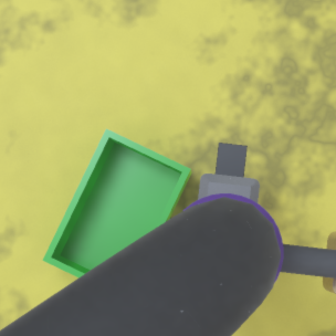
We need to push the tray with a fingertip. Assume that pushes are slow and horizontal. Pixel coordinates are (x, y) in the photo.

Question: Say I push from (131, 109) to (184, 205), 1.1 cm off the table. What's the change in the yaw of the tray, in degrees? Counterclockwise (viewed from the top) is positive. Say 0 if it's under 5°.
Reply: -29
